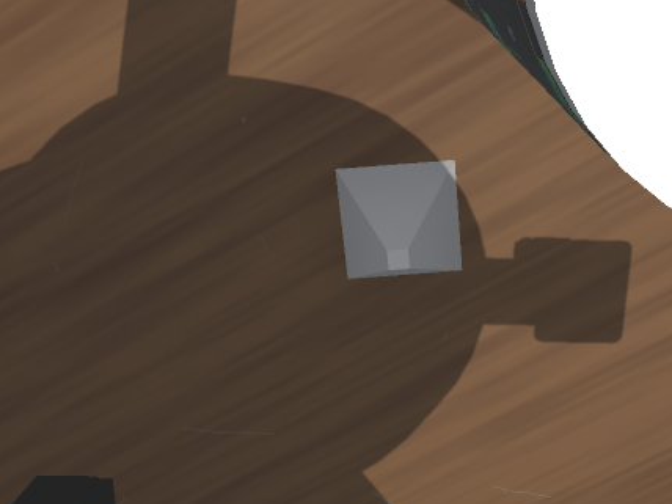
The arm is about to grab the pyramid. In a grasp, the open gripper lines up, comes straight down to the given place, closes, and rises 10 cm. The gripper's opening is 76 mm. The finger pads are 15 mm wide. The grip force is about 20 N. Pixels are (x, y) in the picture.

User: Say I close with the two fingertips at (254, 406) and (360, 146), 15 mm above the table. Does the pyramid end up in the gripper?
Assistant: No
